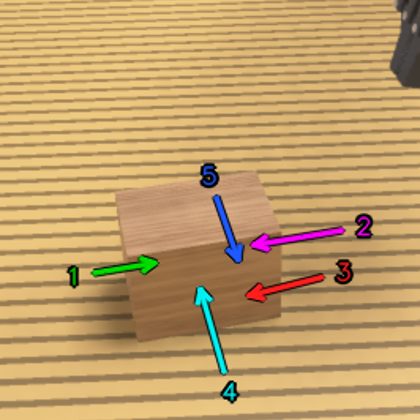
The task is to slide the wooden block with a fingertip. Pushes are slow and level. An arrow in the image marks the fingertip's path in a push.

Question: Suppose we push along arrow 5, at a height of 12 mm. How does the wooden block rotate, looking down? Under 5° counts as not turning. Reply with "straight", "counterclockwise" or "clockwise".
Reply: clockwise
